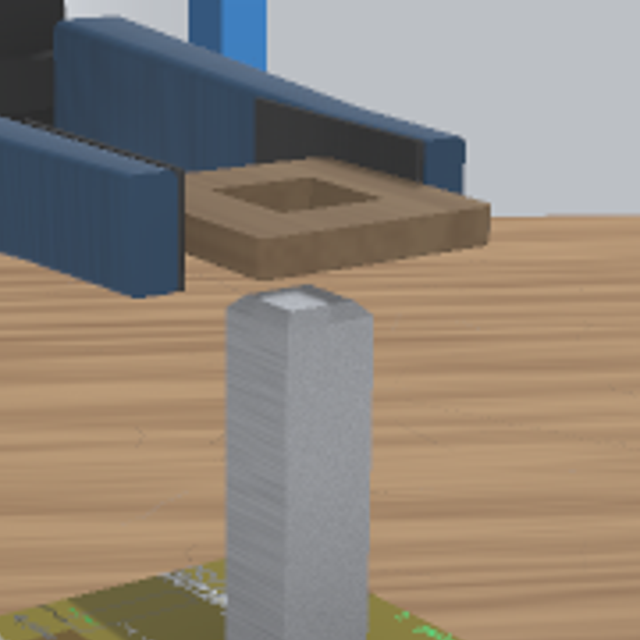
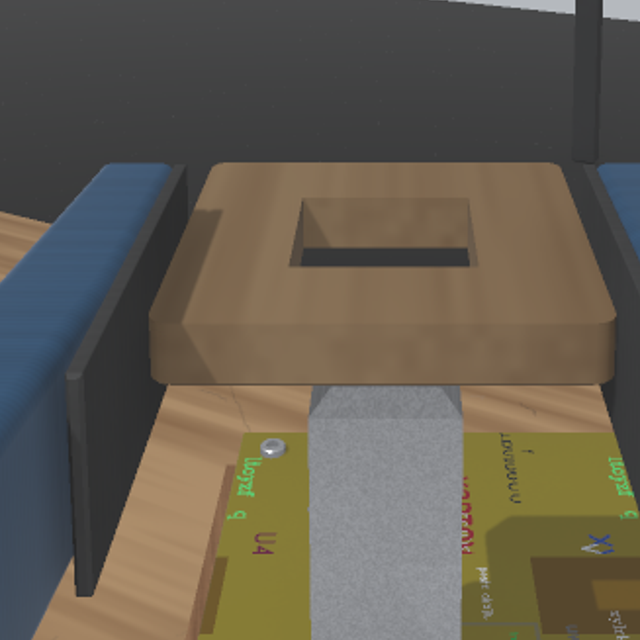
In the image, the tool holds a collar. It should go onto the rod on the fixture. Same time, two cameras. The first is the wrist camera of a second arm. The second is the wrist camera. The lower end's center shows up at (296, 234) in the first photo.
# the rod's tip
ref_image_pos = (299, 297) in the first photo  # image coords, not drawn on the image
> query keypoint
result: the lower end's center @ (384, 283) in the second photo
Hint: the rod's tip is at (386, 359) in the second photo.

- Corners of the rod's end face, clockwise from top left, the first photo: (246, 294), (308, 284), (353, 300), (291, 311)
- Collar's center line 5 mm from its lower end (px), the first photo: (296, 197)
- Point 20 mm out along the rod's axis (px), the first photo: (301, 151)
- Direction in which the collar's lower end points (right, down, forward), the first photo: [-0.04, 0.95, 0.31]
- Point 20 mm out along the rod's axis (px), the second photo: (385, 164)
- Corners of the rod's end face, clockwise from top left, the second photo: (336, 334), (437, 334), (440, 387), (330, 387)
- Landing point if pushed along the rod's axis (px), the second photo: (384, 365)
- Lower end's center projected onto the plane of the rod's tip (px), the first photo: (295, 295)

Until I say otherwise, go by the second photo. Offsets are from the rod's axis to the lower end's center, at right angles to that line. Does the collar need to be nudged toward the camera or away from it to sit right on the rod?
Away from it

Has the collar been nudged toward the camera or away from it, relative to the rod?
Toward it
